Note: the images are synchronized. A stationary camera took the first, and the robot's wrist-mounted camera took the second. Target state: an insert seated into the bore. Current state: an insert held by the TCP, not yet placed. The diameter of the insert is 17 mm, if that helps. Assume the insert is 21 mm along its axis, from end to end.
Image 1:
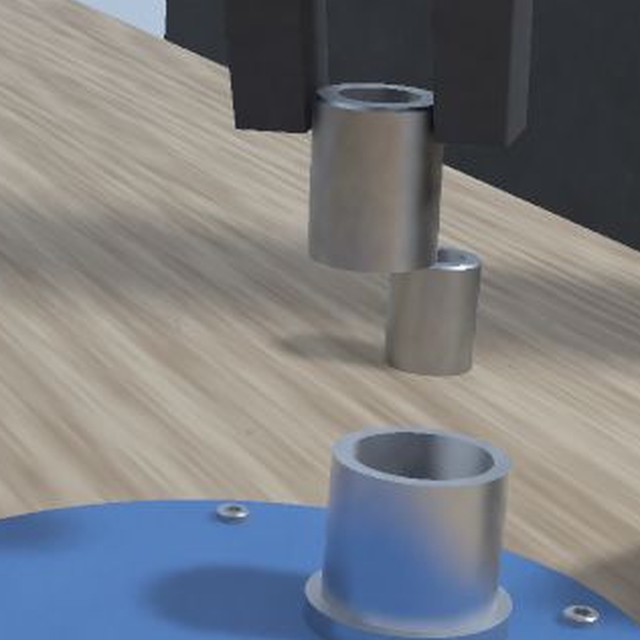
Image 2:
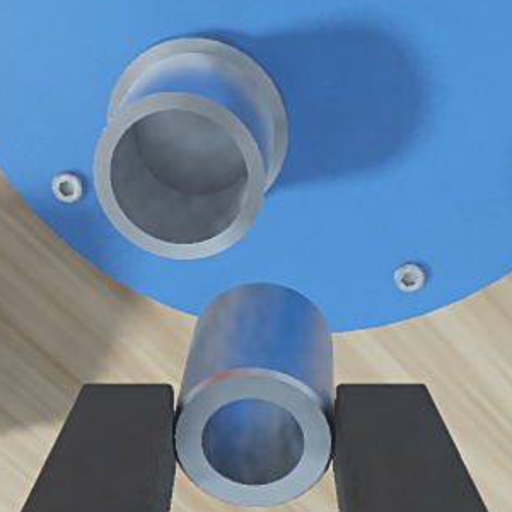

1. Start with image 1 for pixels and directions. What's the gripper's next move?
Tilt the insert's tail end 2° right, pivoting on its leading end. Move the insert 9 mm right and 15 mm toward the camera. Then slide it straight in.
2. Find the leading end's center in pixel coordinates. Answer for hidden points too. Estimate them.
(372, 255)
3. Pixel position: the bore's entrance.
(422, 455)
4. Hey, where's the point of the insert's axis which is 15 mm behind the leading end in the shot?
(377, 142)
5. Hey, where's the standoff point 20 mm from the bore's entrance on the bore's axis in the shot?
(436, 303)
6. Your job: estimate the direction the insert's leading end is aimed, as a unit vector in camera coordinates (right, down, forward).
[-0.07, 0.95, 0.31]
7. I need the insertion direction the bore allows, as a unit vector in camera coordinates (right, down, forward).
[-0.10, 0.96, 0.28]
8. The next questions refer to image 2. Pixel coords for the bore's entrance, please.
(178, 179)
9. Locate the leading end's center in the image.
(261, 347)
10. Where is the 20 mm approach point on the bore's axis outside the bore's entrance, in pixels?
(154, 241)
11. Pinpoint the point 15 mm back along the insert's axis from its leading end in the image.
(255, 412)
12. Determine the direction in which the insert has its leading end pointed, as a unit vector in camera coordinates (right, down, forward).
[0.05, -0.53, 0.85]
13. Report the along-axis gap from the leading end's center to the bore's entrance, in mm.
22
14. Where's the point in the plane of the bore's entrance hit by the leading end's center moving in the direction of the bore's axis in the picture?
(273, 270)
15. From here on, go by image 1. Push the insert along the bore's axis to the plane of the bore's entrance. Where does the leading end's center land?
(358, 412)
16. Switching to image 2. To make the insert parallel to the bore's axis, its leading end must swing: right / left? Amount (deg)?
1° right
